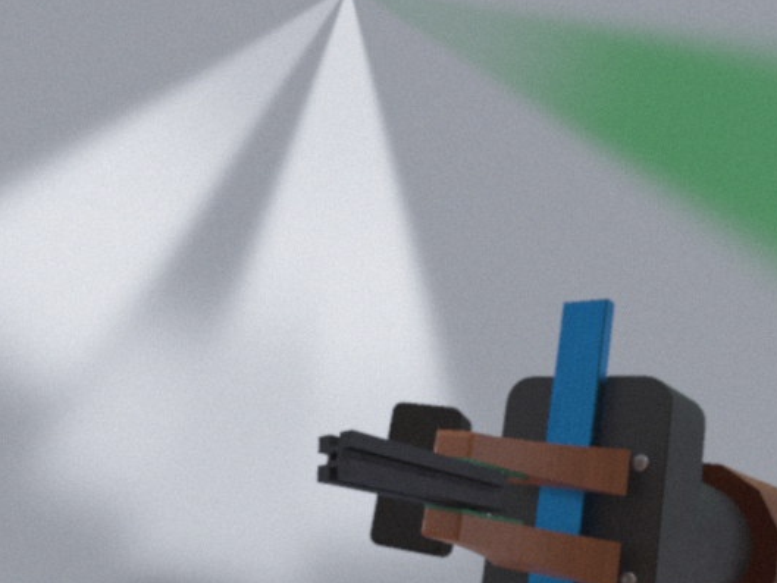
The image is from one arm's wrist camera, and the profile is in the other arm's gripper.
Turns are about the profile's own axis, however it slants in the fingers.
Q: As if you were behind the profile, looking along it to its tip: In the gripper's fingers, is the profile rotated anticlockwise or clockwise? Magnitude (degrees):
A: clockwise, 12°
